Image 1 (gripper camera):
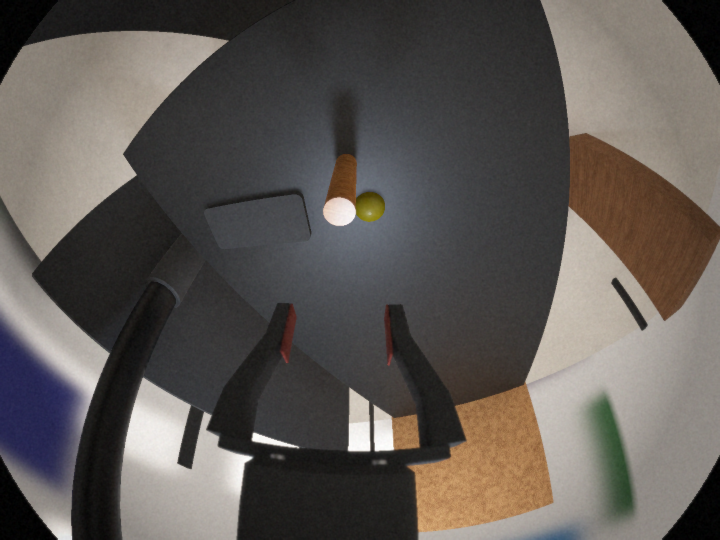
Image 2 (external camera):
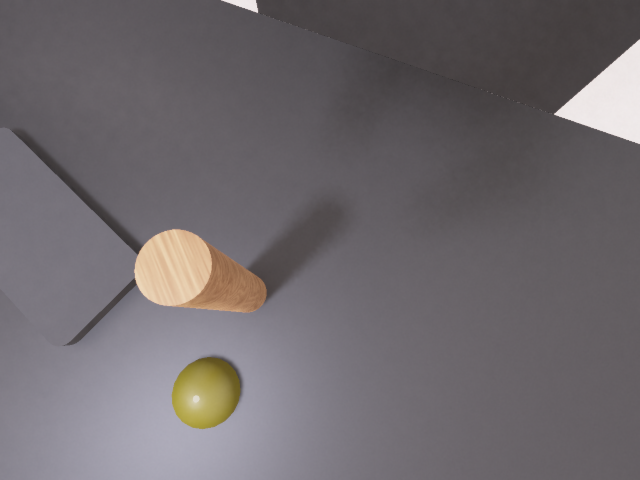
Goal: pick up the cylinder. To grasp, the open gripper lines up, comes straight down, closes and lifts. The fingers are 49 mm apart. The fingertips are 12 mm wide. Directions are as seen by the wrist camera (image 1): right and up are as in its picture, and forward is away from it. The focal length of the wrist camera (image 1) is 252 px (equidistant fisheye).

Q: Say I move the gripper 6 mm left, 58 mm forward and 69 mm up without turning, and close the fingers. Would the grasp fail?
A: No.
